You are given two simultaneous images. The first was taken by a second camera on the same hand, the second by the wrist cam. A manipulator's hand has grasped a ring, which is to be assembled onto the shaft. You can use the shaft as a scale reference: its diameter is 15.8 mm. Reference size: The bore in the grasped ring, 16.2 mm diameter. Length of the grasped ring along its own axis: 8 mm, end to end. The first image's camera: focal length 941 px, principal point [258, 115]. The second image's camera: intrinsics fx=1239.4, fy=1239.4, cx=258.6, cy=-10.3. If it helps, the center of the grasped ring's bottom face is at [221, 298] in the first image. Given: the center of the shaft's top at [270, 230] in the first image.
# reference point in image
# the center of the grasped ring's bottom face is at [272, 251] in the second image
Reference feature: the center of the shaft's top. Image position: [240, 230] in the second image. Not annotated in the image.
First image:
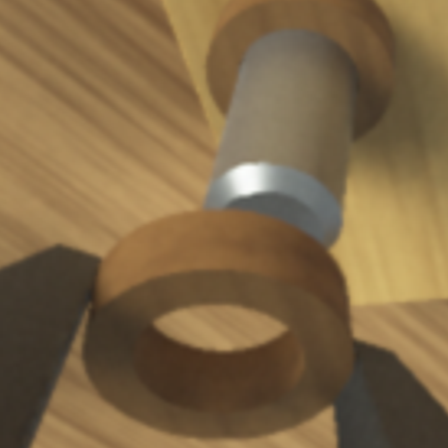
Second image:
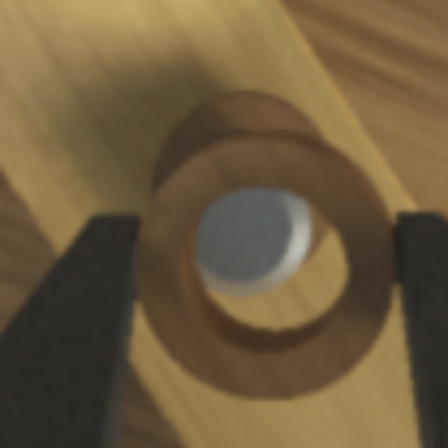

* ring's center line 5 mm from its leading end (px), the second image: [266, 263]
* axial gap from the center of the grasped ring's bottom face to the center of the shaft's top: 11 mm
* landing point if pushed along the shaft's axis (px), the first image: [239, 220]
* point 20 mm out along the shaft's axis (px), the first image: [241, 379]

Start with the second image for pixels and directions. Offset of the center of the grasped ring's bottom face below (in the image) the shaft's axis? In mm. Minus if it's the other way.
0

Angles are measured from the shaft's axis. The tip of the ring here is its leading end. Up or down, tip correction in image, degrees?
Down 3°

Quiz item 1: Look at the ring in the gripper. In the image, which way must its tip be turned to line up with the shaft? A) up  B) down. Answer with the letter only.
B

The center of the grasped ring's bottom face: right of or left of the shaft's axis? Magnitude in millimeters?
right, 4 mm
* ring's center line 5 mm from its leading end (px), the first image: [219, 338]

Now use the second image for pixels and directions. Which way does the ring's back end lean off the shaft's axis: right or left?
left

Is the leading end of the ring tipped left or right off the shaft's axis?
right
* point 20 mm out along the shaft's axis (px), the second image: [236, 270]
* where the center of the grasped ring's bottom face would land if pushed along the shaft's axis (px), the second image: [272, 229]

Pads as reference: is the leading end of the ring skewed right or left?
right

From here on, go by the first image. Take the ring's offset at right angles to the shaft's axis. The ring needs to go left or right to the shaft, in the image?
Right

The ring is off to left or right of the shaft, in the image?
Left
